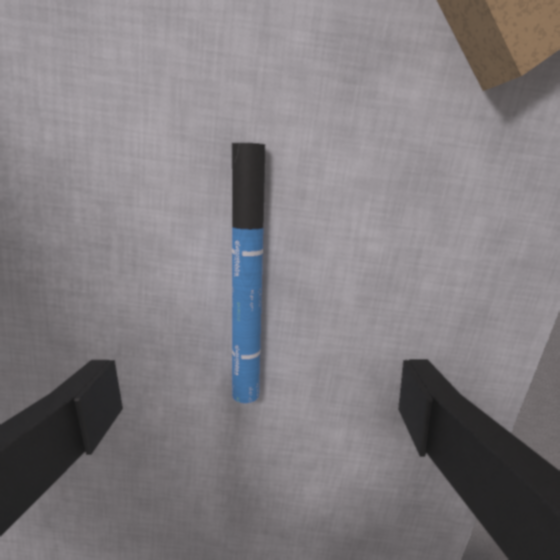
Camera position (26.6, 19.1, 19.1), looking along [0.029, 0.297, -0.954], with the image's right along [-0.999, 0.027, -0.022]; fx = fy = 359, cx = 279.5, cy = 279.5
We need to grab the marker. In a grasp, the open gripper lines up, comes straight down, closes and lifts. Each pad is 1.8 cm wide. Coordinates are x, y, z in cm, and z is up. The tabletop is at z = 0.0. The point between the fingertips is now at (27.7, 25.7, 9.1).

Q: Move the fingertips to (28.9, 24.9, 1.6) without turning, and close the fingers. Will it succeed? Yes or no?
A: No
